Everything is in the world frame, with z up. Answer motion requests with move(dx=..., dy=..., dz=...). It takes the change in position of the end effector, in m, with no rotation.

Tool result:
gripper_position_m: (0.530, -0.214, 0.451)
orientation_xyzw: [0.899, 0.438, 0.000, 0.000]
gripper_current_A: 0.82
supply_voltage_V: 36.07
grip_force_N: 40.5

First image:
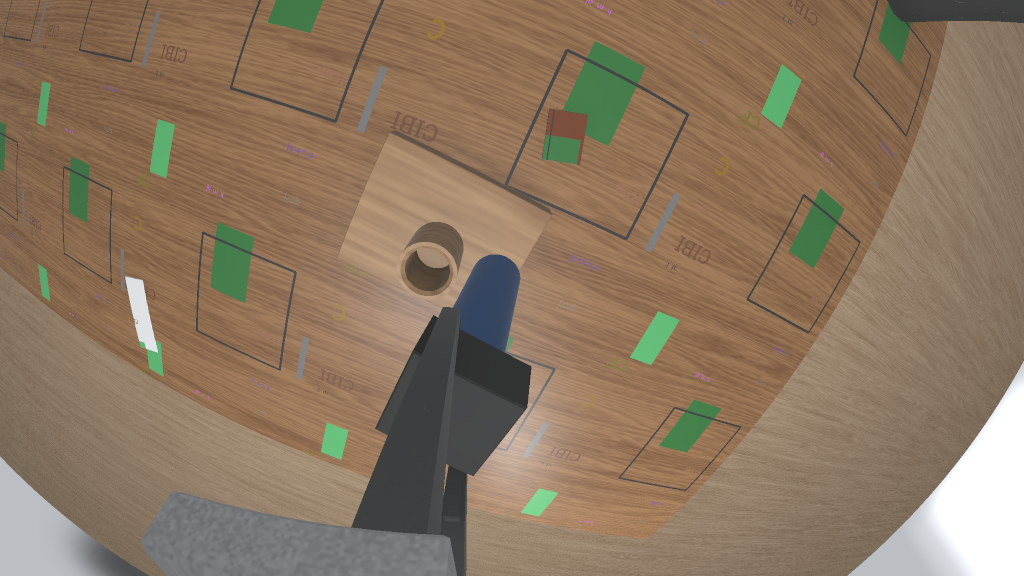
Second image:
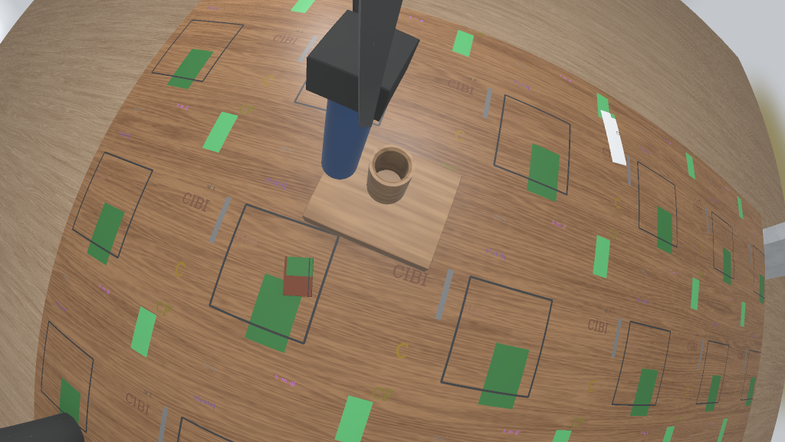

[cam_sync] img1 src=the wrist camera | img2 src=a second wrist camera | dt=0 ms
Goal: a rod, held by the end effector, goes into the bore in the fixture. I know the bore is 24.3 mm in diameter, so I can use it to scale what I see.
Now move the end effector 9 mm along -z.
move(dx=0.000, dy=0.000, dz=-0.009)
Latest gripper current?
0.82 A
